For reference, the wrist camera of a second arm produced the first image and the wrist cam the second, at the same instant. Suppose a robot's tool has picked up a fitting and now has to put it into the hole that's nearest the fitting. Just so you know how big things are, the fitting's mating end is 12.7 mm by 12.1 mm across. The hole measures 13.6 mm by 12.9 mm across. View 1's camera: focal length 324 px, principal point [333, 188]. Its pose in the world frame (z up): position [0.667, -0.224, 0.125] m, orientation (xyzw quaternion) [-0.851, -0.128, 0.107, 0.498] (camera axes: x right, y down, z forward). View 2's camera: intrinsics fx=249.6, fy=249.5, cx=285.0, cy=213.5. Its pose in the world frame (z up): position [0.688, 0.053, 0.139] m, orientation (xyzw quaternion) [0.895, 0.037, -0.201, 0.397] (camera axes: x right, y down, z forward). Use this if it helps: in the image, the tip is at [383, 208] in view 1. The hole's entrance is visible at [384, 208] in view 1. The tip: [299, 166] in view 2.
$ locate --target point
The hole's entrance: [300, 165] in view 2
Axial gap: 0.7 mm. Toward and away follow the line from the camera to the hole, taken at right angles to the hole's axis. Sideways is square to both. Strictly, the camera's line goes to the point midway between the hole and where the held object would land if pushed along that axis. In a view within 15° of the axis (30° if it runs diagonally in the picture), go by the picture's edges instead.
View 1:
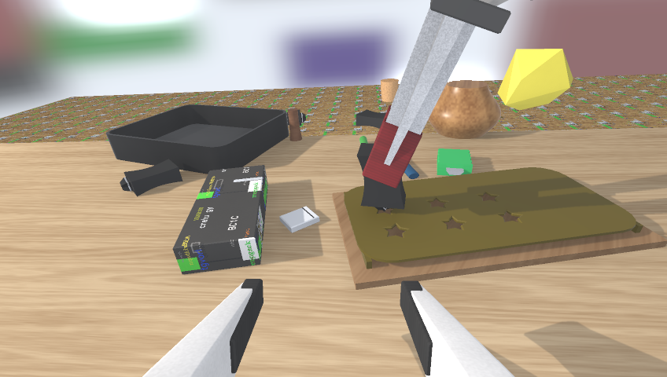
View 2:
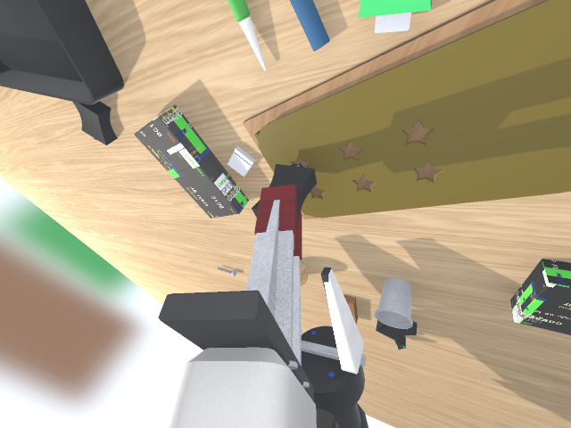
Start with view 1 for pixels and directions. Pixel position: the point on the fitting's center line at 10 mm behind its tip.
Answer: [383, 196]

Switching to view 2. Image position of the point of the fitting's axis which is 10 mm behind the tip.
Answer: [294, 177]

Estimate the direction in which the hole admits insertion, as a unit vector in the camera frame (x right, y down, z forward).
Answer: [0.39, -0.70, 0.60]

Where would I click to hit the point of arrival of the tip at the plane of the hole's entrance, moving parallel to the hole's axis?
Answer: [300, 166]

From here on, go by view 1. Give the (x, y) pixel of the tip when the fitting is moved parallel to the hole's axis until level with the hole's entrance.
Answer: [383, 208]

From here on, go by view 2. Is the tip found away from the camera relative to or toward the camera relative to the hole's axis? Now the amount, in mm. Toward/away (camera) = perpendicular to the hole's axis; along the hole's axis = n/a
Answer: 0.7 mm away

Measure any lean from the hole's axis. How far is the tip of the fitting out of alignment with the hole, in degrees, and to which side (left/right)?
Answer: 4 degrees, left

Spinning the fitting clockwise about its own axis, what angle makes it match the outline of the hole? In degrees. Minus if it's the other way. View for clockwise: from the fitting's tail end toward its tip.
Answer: -22

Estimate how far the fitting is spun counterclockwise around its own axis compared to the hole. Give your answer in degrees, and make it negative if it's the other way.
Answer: -22
